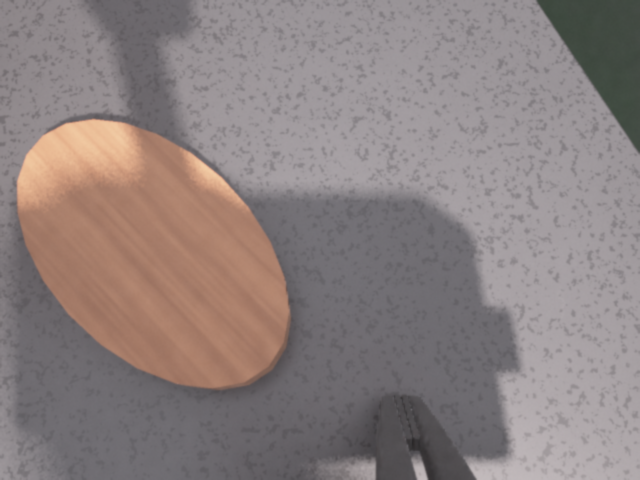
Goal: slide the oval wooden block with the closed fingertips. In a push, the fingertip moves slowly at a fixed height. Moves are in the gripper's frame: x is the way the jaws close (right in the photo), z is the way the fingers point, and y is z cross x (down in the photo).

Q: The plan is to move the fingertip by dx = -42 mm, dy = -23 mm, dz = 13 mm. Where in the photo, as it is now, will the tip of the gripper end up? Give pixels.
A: (265, 313)

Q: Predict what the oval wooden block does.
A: It slides along with almost no turn.
